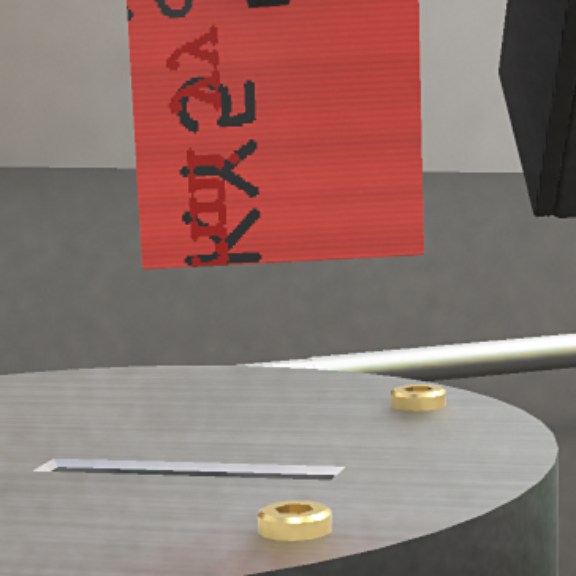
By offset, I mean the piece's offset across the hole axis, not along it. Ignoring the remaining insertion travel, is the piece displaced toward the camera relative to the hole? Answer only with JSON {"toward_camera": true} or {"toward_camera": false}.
{"toward_camera": false}

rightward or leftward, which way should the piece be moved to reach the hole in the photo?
leftward

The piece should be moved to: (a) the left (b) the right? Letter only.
a
